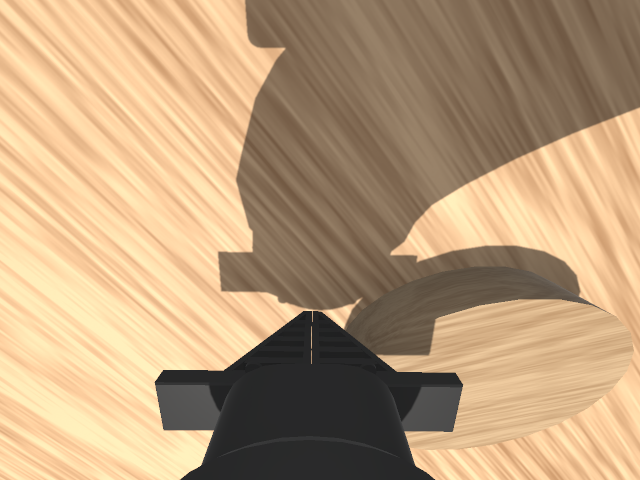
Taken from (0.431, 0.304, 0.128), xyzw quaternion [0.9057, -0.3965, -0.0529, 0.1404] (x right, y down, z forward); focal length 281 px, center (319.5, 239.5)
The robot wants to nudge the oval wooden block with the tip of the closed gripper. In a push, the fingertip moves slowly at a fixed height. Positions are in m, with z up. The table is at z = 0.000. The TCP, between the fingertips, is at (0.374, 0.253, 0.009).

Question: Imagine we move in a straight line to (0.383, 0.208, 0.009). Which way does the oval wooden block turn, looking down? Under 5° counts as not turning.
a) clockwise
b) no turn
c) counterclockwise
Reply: c
